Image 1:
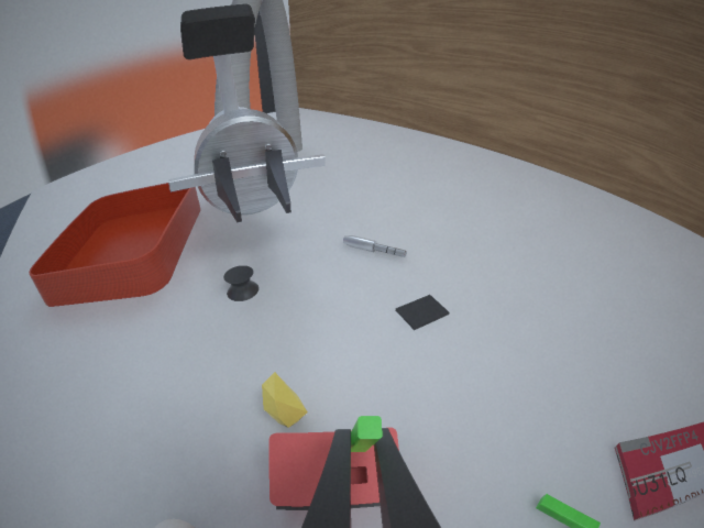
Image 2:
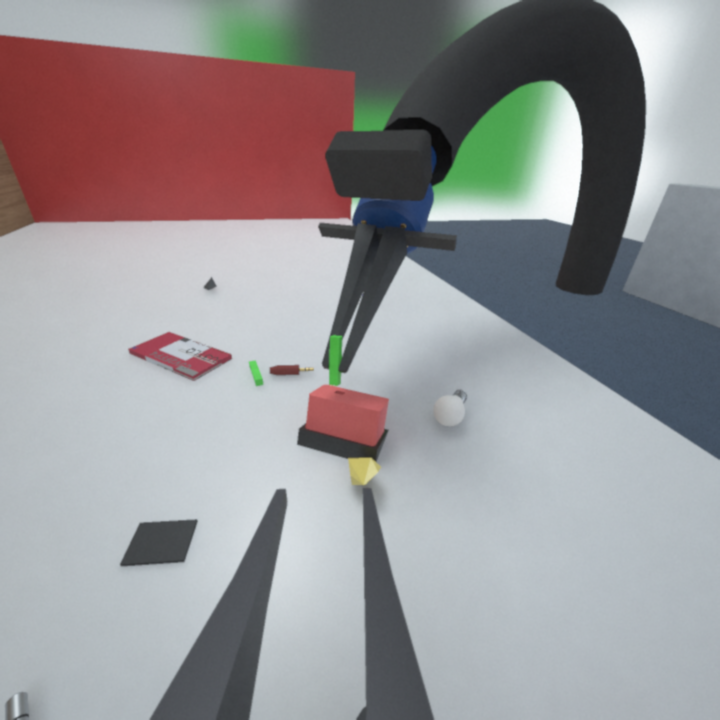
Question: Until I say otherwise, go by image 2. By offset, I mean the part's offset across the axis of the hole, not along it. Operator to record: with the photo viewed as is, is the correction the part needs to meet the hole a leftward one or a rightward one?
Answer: Rightward
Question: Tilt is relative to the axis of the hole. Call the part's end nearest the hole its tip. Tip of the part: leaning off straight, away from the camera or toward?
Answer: Toward
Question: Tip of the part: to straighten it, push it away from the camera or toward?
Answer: Away
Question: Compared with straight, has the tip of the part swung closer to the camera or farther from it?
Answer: closer
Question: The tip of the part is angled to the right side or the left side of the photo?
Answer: It is angled to the right side.
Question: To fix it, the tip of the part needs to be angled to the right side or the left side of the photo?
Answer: It needs to be angled to the left side.
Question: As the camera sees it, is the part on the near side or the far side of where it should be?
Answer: the near side
